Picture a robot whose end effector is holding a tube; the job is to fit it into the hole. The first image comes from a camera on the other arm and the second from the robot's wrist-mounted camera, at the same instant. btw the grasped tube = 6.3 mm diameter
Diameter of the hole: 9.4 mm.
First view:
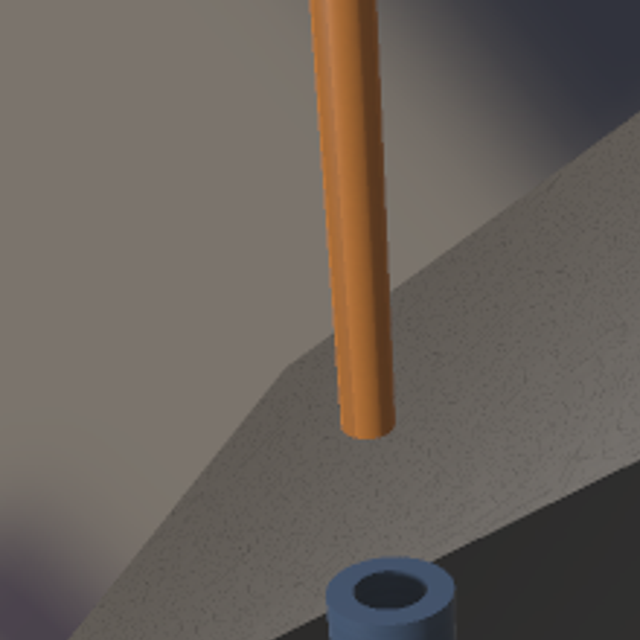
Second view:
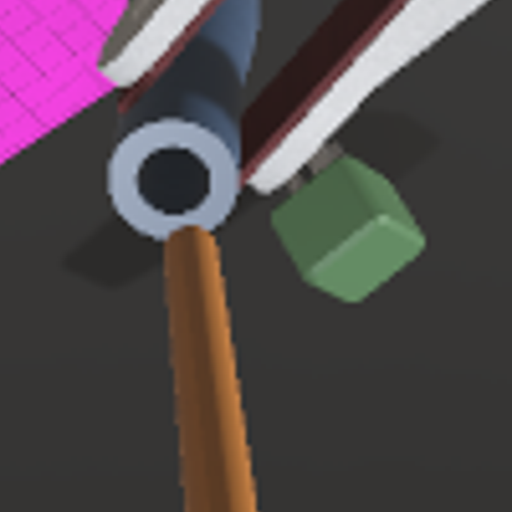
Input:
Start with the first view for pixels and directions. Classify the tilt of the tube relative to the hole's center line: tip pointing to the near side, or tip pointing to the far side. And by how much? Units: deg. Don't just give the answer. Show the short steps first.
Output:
If it were straight, the tube would be seen about 65° from end-on
It's seen about 57° from end-on
Its back end leans 65 - 57 = 8° to the near side, so its tip points to the far side
=> 8 degrees to the far side

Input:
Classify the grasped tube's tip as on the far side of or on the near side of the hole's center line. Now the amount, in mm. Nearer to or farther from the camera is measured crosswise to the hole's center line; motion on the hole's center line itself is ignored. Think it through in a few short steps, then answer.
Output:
The first view: tip at (368, 424), hole at (390, 589)
The second view: tip at (190, 250), hole at (173, 181)
Let g be the gap along the axis, d the offset away from the first view's camera, and s the offset to the right in the first view
s ≈ -1.4 mm
In the first view it looks 19.2 mm out along the axis: 0.85 g + 0.53 d = 19.2
In the second view it looks 7.8 mm out along the axis: 0.4 g + 0.81 d - 0.43 s = 7.8
Solving: g = 24.6 mm, d = -3.3 mm
=> 3.3 mm to the near side
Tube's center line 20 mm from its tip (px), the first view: (359, 265)
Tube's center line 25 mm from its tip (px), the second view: (198, 324)
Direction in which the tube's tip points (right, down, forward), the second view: [-0.09, -0.37, 0.92]
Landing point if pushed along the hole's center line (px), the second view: (197, 166)
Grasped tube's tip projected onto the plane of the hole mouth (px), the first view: (380, 604)

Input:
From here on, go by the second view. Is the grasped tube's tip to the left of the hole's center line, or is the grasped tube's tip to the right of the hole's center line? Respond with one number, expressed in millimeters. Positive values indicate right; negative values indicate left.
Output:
2.8
